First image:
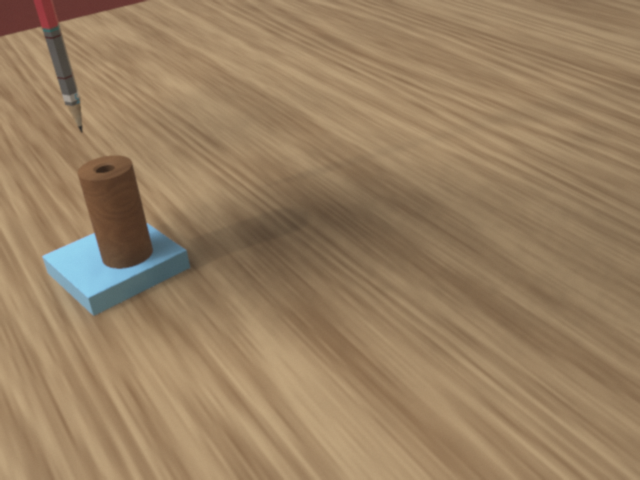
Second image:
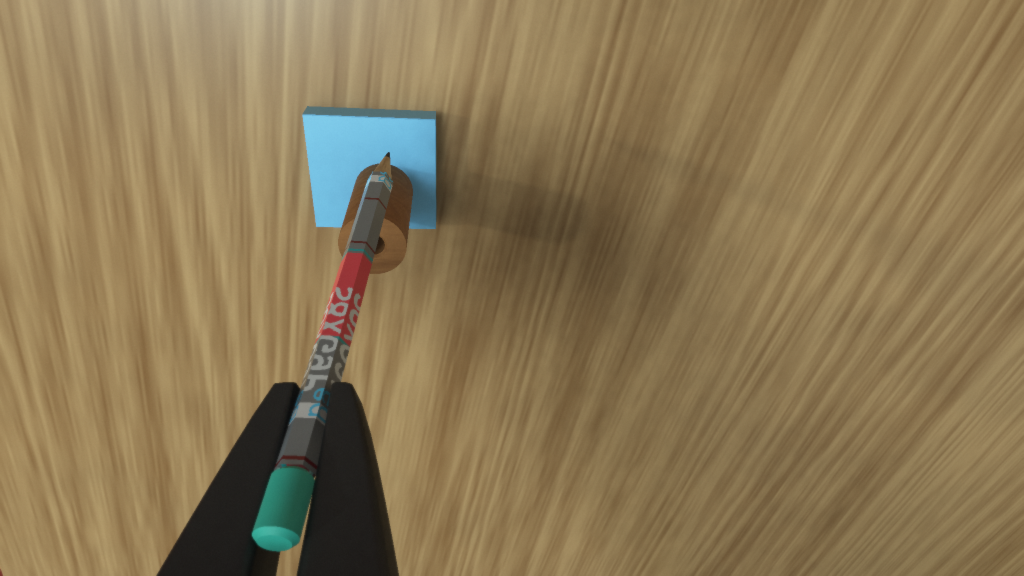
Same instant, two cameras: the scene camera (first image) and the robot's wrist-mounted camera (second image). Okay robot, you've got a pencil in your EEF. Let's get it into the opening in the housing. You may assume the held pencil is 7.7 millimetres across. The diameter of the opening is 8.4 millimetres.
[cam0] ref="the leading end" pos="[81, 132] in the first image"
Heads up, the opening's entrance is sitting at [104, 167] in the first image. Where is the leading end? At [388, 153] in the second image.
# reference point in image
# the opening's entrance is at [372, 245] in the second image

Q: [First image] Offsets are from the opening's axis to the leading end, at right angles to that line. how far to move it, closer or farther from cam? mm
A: closer, 36.5 mm

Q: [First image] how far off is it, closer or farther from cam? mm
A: farther, 36.5 mm
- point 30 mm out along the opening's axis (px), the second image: [362, 293]
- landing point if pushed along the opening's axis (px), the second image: [389, 148]
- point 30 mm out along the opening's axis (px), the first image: [88, 103]
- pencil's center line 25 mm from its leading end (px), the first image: [68, 85]
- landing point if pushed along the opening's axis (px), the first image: [83, 139]
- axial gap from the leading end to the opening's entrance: 3.5 mm
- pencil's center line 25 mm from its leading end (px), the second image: [375, 197]

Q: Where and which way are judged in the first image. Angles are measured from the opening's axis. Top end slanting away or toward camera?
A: toward

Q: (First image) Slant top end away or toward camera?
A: away

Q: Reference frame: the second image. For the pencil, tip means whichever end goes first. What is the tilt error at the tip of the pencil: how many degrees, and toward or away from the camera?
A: 9° toward the camera

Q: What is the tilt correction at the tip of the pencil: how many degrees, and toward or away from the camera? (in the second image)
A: 9° away from the camera
